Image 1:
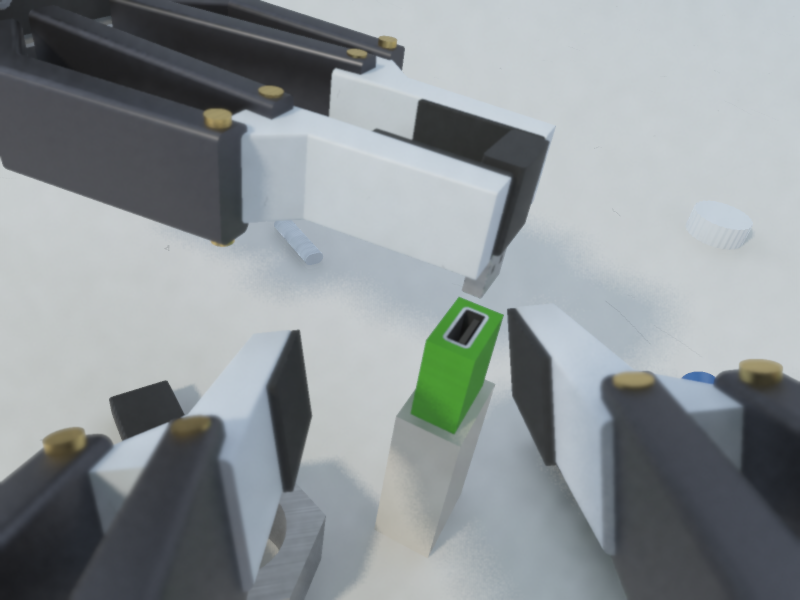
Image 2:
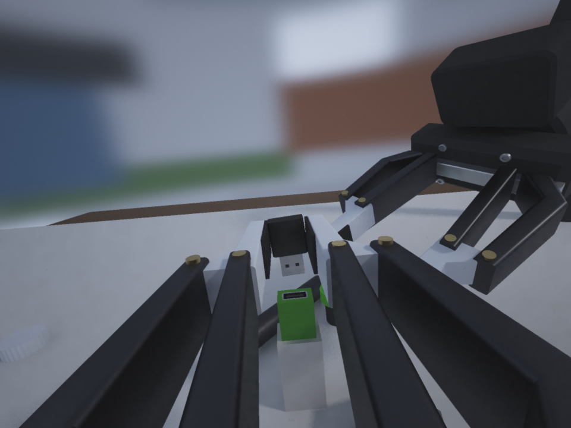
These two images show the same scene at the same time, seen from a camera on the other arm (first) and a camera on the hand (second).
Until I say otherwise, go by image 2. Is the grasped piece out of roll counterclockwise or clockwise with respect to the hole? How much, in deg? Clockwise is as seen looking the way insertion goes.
0 degrees

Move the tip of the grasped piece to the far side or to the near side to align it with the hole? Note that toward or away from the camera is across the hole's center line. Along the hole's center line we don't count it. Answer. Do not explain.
near side

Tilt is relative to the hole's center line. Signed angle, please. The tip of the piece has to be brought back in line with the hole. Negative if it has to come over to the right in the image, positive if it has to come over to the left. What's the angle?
3°

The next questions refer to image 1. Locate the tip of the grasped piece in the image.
(480, 282)

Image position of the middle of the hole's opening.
(466, 327)

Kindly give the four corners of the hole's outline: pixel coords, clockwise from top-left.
(466, 308), (486, 316), (466, 346), (445, 337)

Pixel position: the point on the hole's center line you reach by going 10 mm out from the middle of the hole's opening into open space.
(475, 292)

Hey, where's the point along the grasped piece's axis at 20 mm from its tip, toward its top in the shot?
(504, 198)

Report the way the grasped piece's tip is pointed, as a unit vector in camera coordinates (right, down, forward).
[-0.16, 0.81, 0.56]

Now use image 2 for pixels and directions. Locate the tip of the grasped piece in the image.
(293, 272)

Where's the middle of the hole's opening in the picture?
(294, 295)

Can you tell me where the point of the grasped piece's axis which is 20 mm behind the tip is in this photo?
(288, 238)

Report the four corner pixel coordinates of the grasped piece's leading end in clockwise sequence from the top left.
(282, 272), (304, 269), (305, 273), (282, 276)

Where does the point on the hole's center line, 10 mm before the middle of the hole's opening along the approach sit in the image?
(293, 279)

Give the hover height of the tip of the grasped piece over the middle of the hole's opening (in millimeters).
13

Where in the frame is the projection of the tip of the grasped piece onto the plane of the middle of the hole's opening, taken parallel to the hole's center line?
(295, 294)

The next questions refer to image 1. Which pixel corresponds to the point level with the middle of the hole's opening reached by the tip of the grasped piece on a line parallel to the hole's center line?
(468, 329)

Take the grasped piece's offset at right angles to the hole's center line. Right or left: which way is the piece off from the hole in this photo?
It's off to the right.

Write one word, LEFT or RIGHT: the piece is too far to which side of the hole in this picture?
RIGHT
